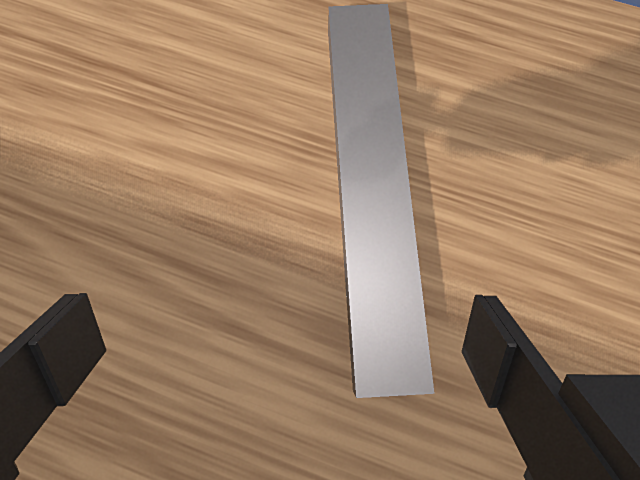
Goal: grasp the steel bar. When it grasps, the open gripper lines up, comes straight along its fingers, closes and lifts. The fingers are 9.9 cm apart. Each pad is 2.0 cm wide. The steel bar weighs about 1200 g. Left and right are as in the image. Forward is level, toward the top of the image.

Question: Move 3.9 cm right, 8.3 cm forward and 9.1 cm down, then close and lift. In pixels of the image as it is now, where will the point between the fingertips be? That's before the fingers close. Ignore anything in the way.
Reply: (371, 175)

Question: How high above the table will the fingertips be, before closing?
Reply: 1.2 cm

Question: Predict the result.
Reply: It's held firmly, and lifts cleanly.

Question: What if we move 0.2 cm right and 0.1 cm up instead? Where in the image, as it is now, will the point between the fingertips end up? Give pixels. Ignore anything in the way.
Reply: (291, 323)

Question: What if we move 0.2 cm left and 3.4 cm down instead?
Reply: (287, 324)
